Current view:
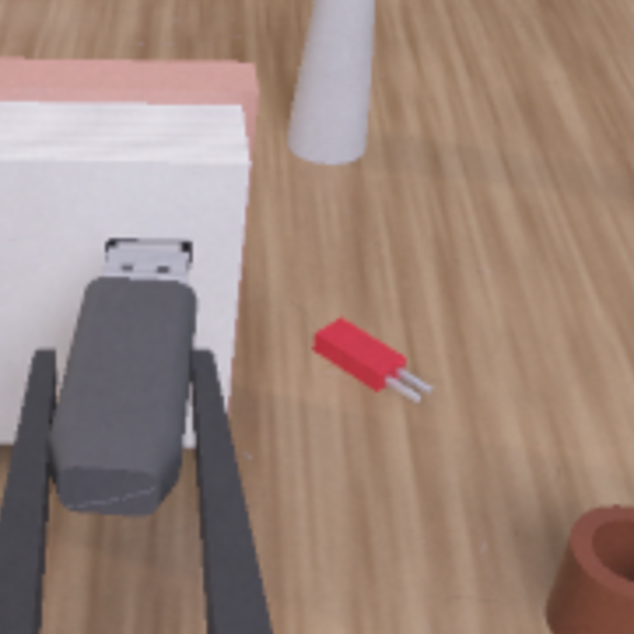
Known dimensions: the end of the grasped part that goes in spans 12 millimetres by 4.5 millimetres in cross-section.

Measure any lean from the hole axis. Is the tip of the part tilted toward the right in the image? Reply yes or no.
yes

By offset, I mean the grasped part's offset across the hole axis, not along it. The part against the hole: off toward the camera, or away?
toward the camera

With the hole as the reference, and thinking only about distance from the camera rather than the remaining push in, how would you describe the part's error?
Closer to the camera than the target

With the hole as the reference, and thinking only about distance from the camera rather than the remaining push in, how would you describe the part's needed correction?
Further from the camera

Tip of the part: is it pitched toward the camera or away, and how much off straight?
Away, 5°

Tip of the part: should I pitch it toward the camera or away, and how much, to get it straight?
Toward, 5°
